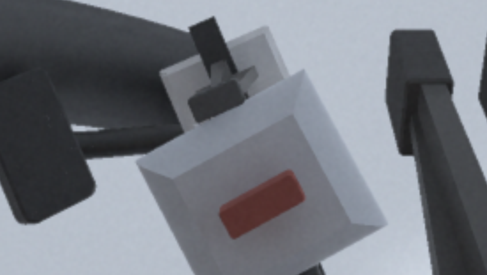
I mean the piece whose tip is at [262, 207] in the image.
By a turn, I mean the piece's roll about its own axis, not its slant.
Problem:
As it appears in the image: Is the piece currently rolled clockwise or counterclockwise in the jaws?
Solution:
counterclockwise
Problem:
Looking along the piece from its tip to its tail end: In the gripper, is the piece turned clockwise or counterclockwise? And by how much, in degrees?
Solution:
counterclockwise, 5.0 deg
